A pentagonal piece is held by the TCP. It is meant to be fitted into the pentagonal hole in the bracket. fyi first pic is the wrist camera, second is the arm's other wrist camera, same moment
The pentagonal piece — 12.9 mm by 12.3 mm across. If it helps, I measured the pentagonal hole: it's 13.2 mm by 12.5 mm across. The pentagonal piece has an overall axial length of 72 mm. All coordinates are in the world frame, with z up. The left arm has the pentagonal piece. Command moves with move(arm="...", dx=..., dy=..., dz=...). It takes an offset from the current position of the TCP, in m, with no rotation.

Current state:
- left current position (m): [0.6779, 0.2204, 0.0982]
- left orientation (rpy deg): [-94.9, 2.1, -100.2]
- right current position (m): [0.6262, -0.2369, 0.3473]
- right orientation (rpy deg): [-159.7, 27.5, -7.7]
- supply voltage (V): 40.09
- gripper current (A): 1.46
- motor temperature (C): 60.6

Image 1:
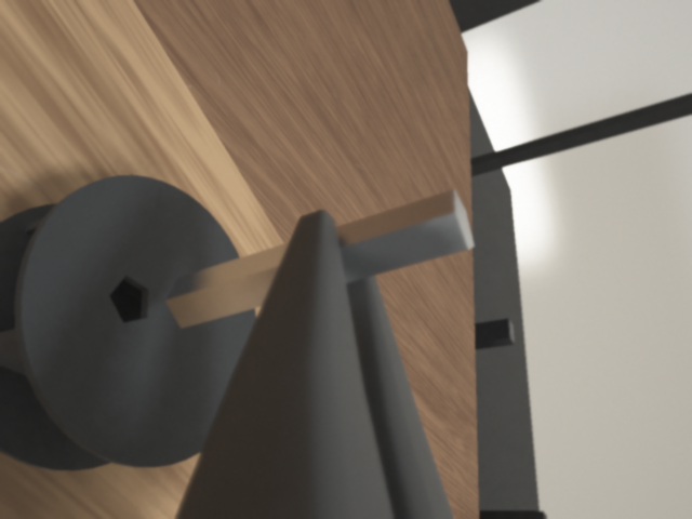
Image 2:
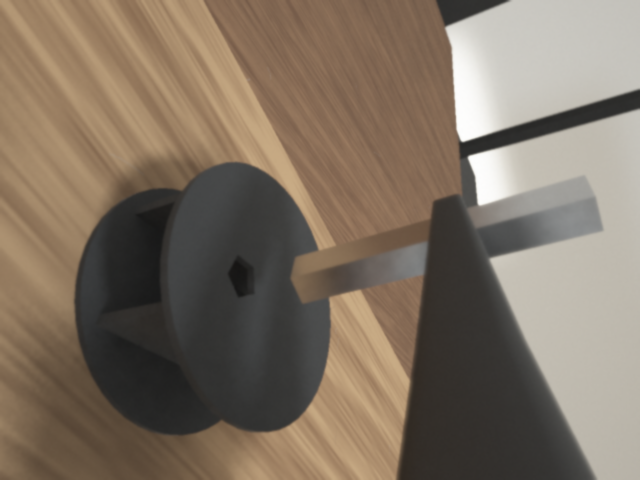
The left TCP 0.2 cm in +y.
move(arm="left", dx=0.0000, dy=0.0020, dz=0.0000)

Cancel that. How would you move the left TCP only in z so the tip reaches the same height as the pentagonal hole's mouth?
move(arm="left", dx=0.0000, dy=0.0000, dz=-0.0206)

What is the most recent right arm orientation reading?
[-159.7, 27.5, -7.7]
